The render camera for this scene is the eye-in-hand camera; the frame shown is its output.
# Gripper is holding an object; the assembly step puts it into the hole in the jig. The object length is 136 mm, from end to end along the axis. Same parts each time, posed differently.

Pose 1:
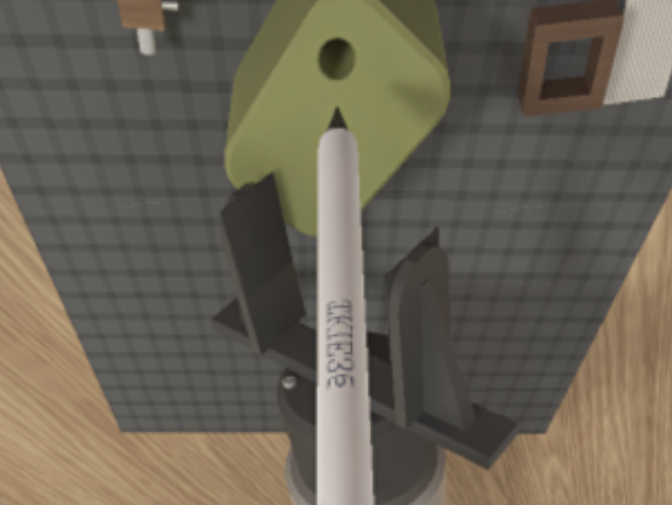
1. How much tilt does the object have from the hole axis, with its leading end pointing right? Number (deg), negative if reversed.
0
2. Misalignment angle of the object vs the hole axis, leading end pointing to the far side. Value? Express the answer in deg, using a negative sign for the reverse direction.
0
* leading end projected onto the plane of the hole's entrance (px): (336, 59)

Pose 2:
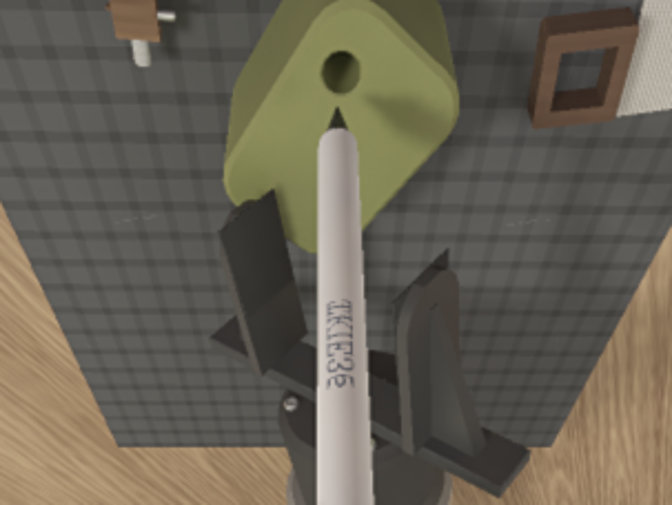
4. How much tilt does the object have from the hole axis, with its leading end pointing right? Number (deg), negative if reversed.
0
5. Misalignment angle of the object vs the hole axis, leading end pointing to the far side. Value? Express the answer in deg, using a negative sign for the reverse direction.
0
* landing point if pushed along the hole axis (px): (336, 83)
